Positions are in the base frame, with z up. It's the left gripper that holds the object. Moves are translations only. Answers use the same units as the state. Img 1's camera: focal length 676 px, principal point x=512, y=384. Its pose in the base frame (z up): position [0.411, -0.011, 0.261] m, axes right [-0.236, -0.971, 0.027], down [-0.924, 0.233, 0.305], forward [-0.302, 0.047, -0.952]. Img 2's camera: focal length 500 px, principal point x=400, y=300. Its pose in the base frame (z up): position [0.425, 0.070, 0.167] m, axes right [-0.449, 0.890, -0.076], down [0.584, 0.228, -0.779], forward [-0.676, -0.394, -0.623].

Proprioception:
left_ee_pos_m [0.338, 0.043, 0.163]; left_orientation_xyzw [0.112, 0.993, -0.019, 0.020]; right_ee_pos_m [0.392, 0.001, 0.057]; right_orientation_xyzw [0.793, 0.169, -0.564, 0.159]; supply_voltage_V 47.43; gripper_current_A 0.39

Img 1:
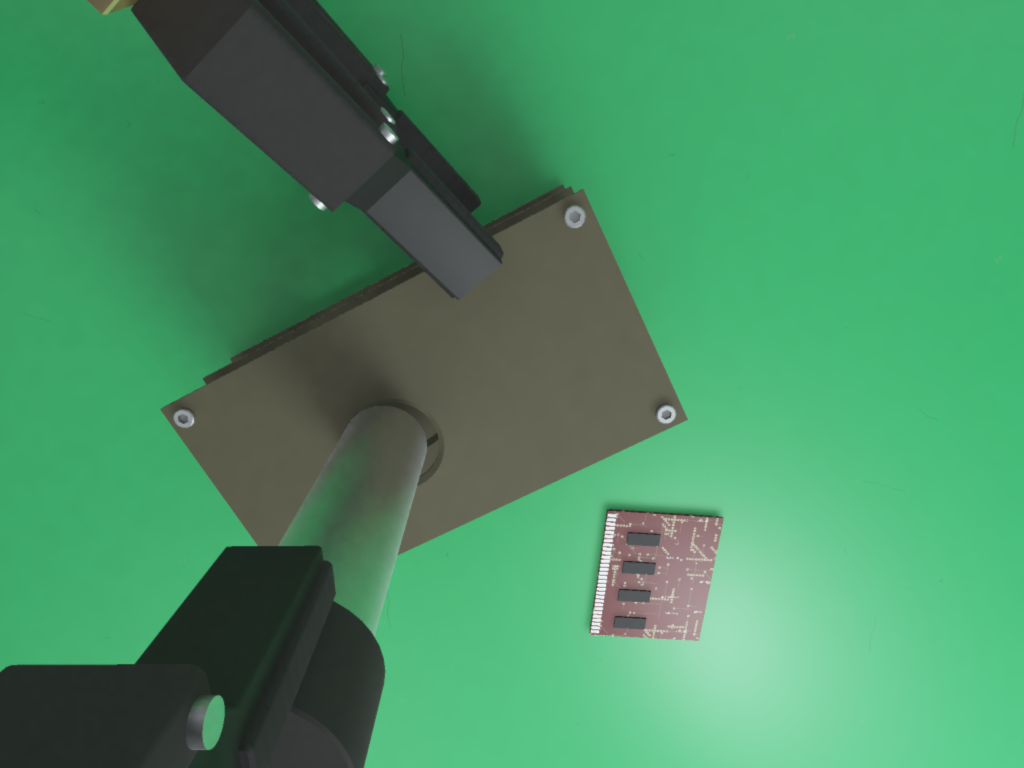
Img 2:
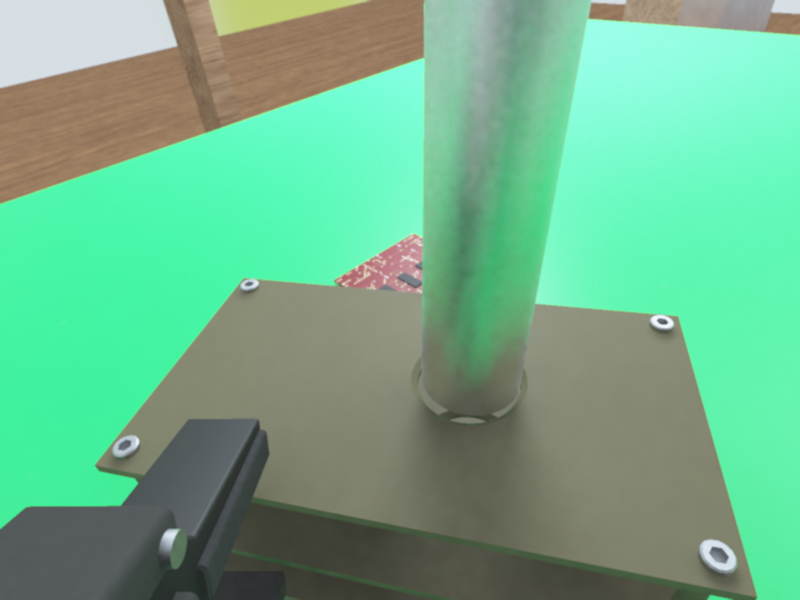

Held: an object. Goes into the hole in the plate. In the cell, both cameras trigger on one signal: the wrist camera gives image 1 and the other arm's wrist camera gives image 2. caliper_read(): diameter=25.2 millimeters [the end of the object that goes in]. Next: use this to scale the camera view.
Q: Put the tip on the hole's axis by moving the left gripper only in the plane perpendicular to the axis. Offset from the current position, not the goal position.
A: [-0.003, -0.001, 0.000]
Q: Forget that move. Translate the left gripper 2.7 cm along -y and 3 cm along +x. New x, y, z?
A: [0.368, 0.016, 0.163]
